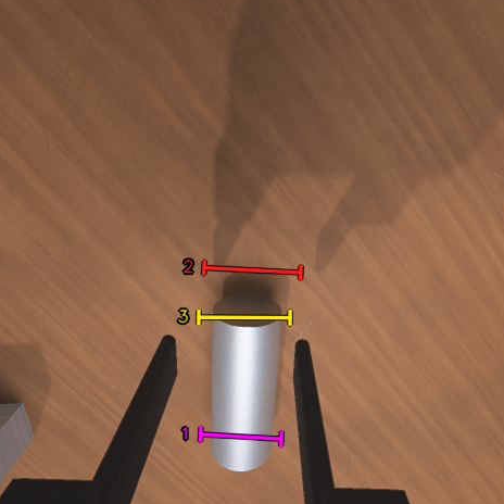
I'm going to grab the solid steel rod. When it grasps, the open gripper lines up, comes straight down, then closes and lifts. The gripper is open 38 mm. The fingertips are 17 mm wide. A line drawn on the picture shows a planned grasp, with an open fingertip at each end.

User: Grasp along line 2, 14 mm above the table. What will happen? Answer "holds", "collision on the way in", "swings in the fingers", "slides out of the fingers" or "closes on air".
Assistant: closes on air
